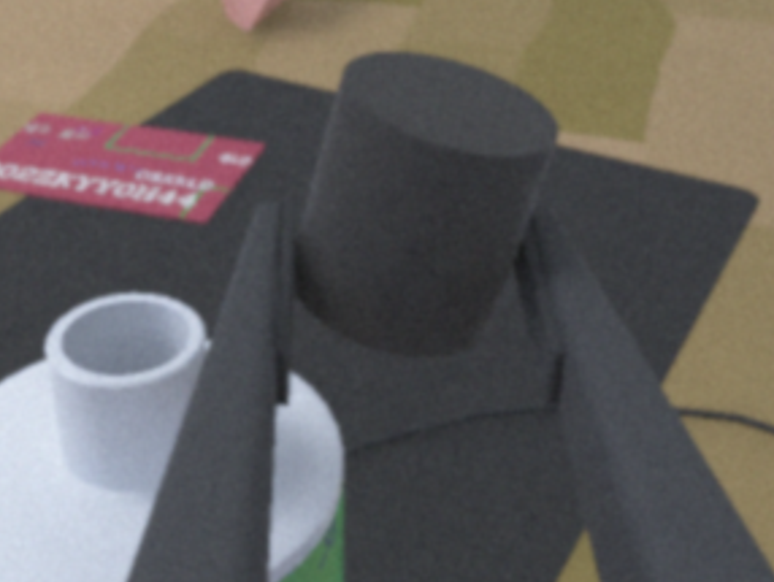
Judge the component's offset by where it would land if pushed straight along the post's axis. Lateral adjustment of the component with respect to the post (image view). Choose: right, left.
Left
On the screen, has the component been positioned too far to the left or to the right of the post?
It has been positioned too far to the right.
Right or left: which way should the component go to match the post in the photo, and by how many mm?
Left, 35 mm
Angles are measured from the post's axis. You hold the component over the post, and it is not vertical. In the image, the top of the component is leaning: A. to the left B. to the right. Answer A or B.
B
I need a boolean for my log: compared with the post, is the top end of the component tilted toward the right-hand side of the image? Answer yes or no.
yes
